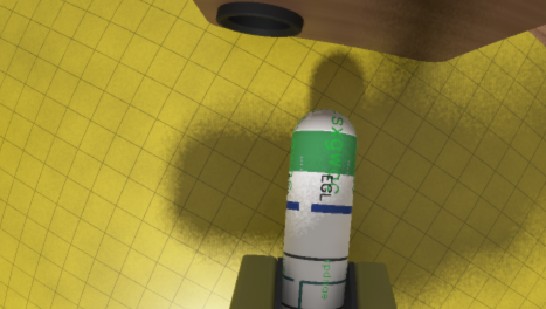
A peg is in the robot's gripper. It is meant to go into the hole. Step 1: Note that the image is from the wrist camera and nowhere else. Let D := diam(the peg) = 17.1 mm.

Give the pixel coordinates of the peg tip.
x=326, y=110
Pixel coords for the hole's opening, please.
x=258, y=26
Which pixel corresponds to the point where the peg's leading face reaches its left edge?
x=320, y=109
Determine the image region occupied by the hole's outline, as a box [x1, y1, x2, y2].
[226, 17, 290, 35]
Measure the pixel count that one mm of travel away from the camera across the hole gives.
0.9
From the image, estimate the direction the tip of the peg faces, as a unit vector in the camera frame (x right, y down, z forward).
[0.08, -0.99, -0.12]
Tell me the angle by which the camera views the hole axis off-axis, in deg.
76.0 degrees
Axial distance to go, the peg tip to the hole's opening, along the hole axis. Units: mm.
20.2 mm
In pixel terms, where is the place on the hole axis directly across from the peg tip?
x=246, y=99
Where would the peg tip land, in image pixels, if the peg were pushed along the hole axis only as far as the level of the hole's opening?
x=338, y=37
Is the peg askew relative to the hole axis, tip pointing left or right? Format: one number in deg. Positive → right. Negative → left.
-3.5
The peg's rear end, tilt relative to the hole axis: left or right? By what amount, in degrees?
right, 3.5 degrees
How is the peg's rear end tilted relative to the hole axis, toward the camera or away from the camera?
toward
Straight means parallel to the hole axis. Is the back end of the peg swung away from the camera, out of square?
No
